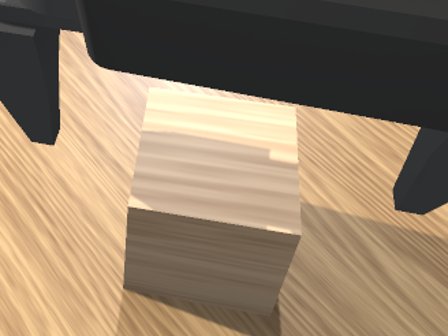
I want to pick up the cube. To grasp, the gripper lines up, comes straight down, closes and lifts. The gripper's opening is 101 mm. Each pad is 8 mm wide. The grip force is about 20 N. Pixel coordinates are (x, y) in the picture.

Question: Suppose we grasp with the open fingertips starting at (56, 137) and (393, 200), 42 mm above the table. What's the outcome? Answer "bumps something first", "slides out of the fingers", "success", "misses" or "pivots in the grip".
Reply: success
